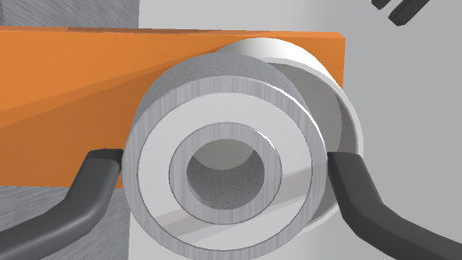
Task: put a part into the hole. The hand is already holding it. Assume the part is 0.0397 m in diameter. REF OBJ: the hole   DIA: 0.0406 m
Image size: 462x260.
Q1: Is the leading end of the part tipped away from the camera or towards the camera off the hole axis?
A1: towards
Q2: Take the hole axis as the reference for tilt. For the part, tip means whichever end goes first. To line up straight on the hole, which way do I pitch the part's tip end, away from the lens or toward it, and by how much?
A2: Away from the lens, 5°
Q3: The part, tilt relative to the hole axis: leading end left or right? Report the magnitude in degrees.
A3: left, 3 deg
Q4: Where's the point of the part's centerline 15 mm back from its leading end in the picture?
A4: (225, 170)
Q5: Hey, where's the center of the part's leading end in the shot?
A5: (222, 138)
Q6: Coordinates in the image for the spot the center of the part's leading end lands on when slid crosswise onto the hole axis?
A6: (267, 155)
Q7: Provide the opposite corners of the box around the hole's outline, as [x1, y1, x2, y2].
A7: [178, 65, 356, 233]
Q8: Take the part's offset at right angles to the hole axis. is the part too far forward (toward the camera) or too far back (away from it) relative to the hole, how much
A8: too far forward, 4.4 mm
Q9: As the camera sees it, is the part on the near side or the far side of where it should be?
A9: the near side
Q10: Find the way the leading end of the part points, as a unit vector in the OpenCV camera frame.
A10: [-0.06, -0.27, 0.96]
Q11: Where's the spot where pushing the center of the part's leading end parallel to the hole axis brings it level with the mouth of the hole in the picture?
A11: (222, 135)
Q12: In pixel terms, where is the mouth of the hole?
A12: (266, 152)
